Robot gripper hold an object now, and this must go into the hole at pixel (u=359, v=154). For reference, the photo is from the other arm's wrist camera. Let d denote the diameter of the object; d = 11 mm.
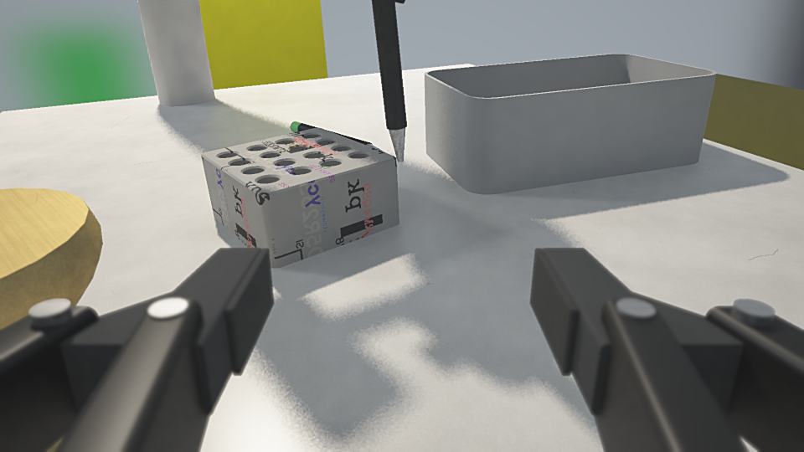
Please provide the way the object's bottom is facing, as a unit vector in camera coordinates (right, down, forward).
[0.10, 0.88, 0.46]
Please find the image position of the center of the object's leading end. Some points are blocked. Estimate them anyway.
[401, 172]
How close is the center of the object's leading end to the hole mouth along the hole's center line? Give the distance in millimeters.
0.2 mm
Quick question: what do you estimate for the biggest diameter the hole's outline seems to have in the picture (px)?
20 px
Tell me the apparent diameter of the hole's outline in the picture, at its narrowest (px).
6 px
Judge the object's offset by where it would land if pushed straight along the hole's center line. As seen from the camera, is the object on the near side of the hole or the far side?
near
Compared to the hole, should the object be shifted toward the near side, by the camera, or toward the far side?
Toward the far side, 35.0 mm.
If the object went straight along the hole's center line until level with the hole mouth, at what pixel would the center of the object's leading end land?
[401, 172]
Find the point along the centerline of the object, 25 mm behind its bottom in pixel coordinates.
[396, 127]
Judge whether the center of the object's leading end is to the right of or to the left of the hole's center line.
right
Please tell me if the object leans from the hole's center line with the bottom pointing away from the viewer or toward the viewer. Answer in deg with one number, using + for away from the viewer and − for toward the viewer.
2
